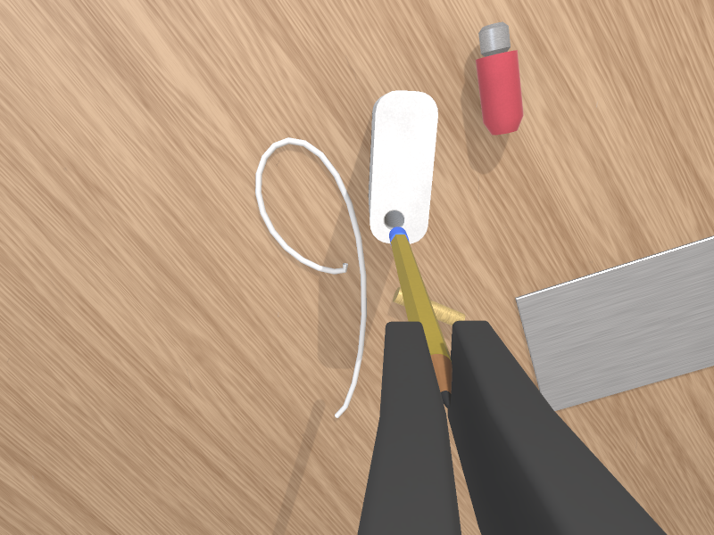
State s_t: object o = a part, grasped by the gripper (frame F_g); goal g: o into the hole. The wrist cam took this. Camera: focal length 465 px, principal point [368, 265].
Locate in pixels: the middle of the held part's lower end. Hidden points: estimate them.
[397, 234]
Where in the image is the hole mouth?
[394, 220]
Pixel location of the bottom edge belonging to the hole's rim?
[394, 230]
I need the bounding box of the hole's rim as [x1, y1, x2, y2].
[384, 210, 404, 230]
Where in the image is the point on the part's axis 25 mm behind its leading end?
[403, 253]
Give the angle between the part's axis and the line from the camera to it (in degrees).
15
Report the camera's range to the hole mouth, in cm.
20.5 cm
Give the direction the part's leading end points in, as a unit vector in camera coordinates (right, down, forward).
[-0.02, -0.32, 0.95]
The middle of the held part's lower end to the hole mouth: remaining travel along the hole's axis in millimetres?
Can't tell exactly from nearly end-on: probably 7 to 28 mm. A look from the side would settle it.
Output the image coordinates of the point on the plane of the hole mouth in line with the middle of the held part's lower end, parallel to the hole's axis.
[394, 222]
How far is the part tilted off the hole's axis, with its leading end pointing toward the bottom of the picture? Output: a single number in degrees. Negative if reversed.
0
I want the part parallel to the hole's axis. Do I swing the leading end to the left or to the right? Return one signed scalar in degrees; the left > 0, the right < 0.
0
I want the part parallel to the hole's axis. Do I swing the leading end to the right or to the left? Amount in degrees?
0°
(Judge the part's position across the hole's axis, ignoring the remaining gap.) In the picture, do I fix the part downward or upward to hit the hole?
Fix it upward in the picture.
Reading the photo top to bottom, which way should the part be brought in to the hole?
Toward the top
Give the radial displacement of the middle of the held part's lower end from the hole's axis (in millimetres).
0.7
